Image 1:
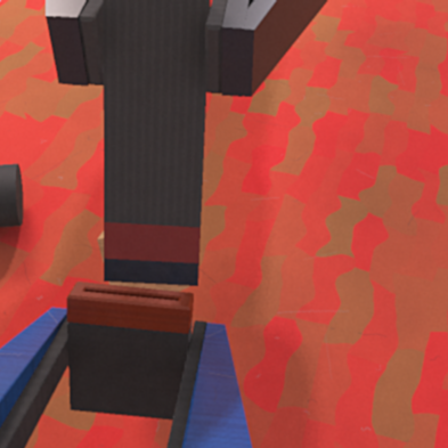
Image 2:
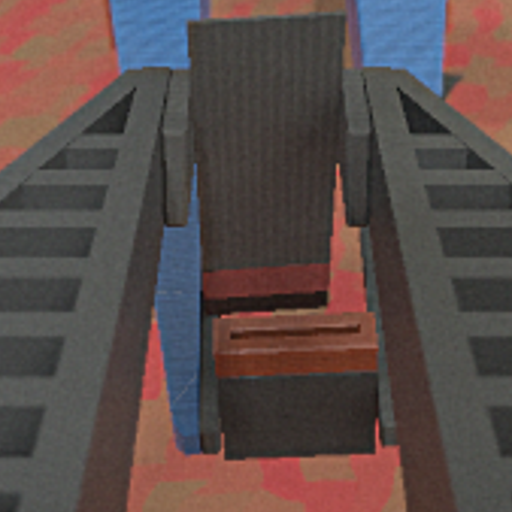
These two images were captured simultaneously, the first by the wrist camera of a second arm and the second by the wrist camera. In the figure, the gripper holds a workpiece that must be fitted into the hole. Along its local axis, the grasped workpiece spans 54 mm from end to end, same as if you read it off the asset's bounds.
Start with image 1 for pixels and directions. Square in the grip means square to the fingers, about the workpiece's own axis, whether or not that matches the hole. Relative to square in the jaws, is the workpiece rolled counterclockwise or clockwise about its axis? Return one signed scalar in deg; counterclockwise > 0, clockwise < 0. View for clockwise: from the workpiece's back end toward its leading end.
5

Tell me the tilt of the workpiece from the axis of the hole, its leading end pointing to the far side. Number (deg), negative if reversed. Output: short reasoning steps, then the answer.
If it were straight, the workpiece would be seen about 63° from end-on
It's seen about 72° from end-on
Its back end leans 72 - 63 = 9° to the far side, so its leading end points to the near side
Answer: -9

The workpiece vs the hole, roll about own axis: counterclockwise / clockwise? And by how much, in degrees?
3° counterclockwise

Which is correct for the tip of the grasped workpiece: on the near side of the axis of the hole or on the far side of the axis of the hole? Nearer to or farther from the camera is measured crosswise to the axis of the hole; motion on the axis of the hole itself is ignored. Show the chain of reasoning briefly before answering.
Image 1: leading end at (151, 283), hole at (131, 293)
Image 2: leading end at (266, 309), hole at (294, 330)
Let g be the gap along the axis, d the offset away from image 1's camera, and s the offset to the right in image 1
s ≈ 3.2 mm
In image 1 it looks 1.8 mm out along the axis: 0.88 g + 0.47 d - 0.01 s = 1.8
In image 2 it looks 2.8 mm out along the axis: 0.63 g - 0.77 d - 0.14 s = 2.8
Solving: g = 3.0 mm, d = -1.8 mm
Answer: Near side
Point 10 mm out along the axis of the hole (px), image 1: (132, 239)
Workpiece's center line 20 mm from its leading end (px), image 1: (153, 162)
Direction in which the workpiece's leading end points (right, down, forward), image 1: [-0.06, 0.95, 0.30]
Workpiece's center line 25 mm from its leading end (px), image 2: (266, 192)
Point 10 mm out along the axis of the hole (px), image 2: (292, 278)
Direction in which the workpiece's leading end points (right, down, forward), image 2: [0.00, 0.65, 0.76]
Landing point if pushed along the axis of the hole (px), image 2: (267, 324)
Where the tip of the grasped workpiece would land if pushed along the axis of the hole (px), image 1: (150, 299)

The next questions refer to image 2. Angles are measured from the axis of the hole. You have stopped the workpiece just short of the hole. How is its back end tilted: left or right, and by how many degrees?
Right, 2°
